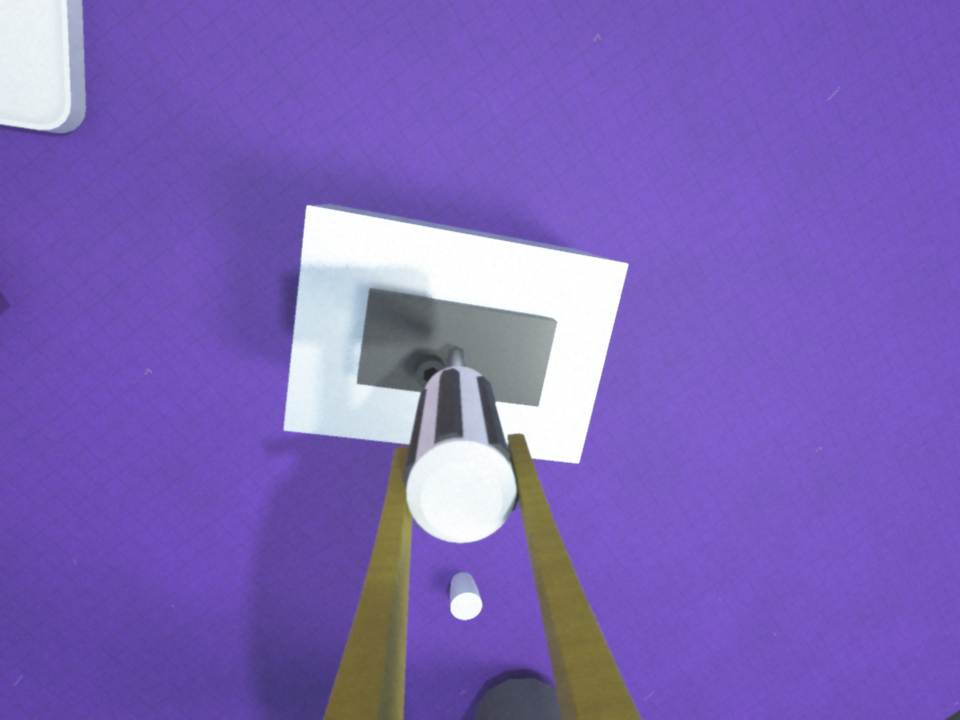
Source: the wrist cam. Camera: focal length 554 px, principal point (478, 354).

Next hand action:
Tilt the held driver's rear end 4° to the right and 5° further from the camera, pivoting on its tip. Turn it 16° clockwise, as seen from its rear end. Shift the held driver 12.9 mm to the left and 9.9 mm further from the camera. Then push it straight in.
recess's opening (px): (431, 375)
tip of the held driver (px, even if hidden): (455, 354)
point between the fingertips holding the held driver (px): (460, 448)
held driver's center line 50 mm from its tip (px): (457, 383)
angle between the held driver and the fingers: 10°
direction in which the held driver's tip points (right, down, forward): [-0.05, -0.21, 0.98]
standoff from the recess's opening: 9.9 mm
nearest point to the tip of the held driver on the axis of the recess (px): (432, 382)
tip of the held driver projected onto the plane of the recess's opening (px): (453, 348)
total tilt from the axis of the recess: 6°
